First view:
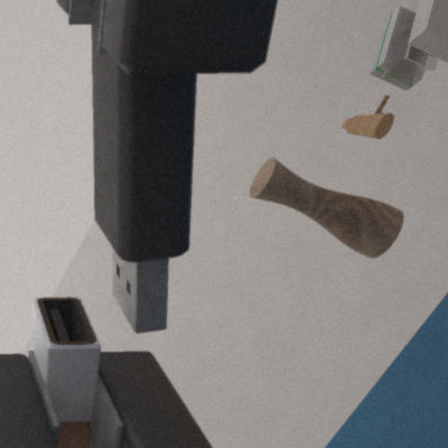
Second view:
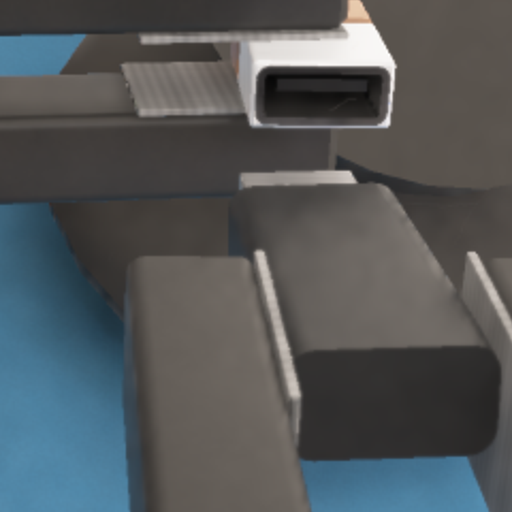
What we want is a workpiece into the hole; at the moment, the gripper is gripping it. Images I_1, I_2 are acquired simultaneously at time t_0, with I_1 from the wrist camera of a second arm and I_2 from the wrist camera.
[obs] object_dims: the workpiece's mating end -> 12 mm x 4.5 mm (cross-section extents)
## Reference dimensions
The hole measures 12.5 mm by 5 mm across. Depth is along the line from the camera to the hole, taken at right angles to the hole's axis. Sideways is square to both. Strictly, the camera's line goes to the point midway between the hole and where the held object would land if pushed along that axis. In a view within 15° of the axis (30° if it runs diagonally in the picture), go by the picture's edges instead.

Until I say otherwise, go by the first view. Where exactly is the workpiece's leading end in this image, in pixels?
(138, 312)
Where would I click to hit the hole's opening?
(65, 320)
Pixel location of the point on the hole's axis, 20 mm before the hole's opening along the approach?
(77, 192)
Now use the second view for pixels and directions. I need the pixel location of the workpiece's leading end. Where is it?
(294, 191)
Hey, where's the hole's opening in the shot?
(322, 95)
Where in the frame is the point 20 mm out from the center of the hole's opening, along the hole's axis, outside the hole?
(353, 171)
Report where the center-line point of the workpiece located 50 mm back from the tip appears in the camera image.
(384, 386)
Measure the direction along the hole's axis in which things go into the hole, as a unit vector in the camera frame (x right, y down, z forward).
[-0.04, -0.42, 0.91]
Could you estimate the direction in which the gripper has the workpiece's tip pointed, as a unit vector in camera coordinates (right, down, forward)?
[-0.04, -0.32, 0.95]
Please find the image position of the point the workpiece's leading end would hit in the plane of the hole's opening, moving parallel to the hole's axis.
(291, 181)
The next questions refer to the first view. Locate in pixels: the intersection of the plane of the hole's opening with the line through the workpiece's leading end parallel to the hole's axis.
(136, 327)
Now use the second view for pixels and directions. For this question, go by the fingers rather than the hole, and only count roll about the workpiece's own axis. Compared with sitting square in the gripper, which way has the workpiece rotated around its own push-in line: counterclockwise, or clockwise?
It has rotated counterclockwise, by 2 degrees.
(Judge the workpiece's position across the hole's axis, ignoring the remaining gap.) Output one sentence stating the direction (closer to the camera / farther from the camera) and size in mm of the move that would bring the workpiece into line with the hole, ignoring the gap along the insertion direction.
Move it 8 mm closer to the camera.
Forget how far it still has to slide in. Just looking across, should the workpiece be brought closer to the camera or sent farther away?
closer
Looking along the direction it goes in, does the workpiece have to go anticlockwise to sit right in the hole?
No
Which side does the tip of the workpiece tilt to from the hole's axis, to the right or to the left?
Left
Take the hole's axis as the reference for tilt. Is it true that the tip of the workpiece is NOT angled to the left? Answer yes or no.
no
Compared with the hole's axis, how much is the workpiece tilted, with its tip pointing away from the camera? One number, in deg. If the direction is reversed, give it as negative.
6
